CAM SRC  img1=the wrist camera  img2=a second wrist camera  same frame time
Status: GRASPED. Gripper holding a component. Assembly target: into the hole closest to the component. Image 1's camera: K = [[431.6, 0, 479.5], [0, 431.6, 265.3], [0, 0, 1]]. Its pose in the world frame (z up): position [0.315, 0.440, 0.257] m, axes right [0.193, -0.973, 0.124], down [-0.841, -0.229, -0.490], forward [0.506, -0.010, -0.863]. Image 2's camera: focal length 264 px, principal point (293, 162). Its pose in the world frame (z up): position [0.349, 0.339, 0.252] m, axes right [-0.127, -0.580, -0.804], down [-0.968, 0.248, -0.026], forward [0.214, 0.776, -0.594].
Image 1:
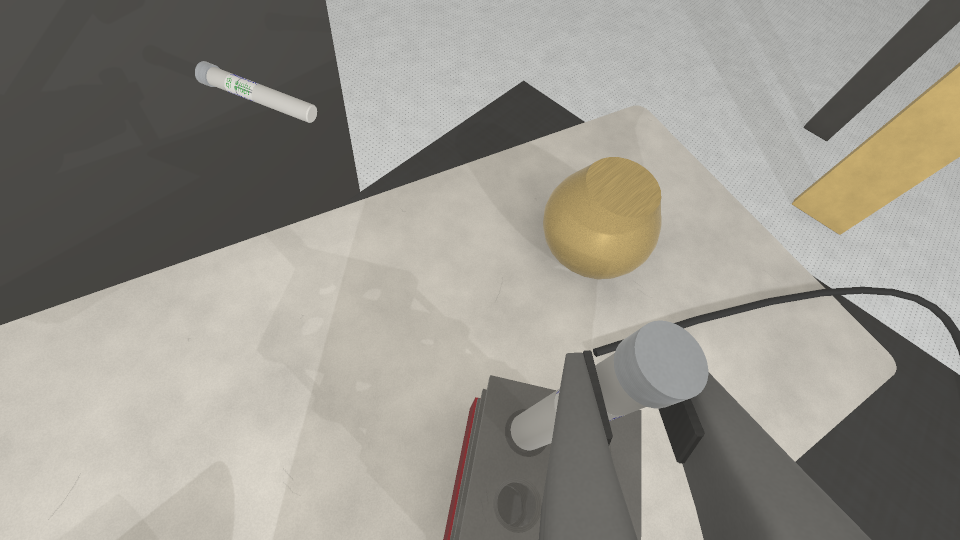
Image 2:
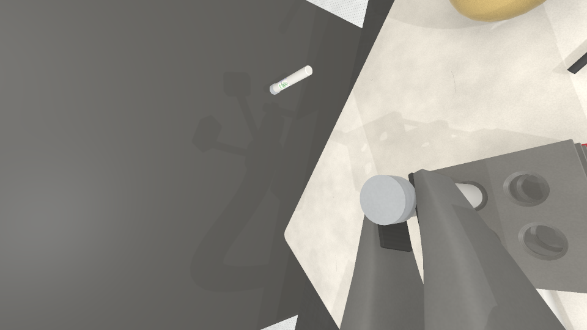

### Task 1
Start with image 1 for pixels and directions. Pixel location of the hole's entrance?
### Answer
(527, 432)

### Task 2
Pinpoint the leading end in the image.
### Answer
(526, 431)

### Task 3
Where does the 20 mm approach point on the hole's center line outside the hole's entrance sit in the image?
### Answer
(539, 423)

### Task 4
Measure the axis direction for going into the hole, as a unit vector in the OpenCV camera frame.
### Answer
[-0.12, 0.49, 0.86]

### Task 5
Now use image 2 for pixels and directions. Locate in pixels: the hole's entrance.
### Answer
(469, 196)

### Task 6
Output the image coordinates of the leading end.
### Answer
(468, 196)

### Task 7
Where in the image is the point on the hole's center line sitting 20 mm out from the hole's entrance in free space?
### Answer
(454, 198)

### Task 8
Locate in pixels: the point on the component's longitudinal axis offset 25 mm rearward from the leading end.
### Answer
(453, 196)

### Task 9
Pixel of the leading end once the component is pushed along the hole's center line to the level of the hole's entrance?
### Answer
(468, 196)

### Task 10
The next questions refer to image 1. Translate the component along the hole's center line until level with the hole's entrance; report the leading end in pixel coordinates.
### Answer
(526, 431)

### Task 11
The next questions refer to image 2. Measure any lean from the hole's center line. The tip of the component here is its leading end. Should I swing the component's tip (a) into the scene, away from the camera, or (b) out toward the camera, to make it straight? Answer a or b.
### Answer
b

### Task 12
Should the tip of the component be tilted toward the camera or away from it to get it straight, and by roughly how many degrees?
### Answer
Toward the camera, 6°

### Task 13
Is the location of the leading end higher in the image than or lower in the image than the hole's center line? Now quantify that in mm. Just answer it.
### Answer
0.1 mm higher
